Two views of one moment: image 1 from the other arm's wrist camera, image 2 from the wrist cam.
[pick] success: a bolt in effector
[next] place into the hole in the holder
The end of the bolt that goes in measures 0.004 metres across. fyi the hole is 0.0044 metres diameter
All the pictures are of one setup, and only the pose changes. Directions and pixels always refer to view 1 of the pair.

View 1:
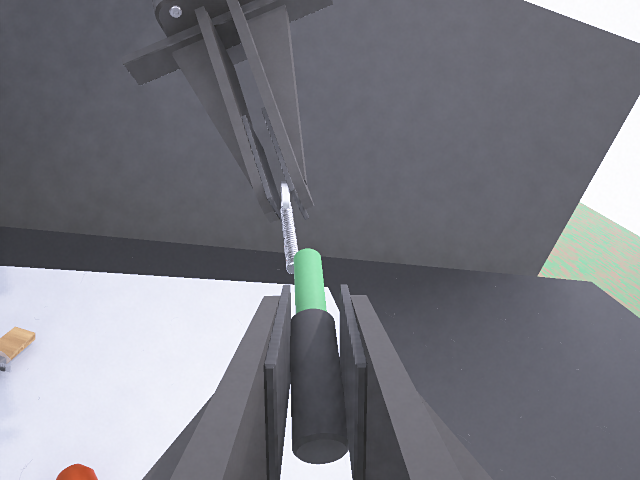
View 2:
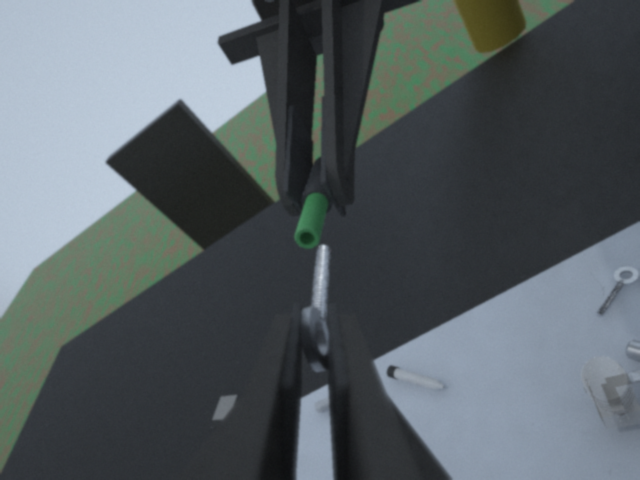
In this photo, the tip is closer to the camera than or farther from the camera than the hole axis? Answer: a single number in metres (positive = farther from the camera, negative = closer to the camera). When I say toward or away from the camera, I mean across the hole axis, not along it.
0.0043
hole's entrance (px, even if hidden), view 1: (307, 258)

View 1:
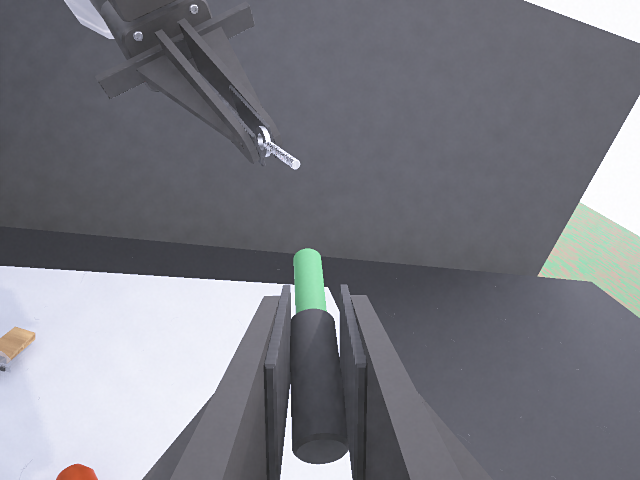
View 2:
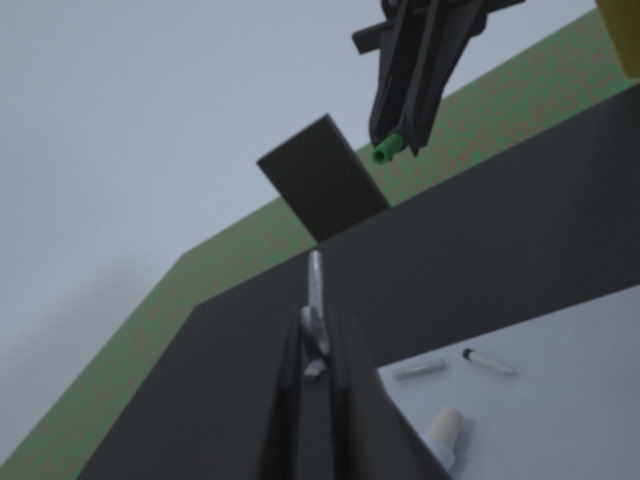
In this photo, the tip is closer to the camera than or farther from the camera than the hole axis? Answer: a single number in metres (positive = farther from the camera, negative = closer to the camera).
0.0097
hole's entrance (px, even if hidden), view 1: (307, 258)
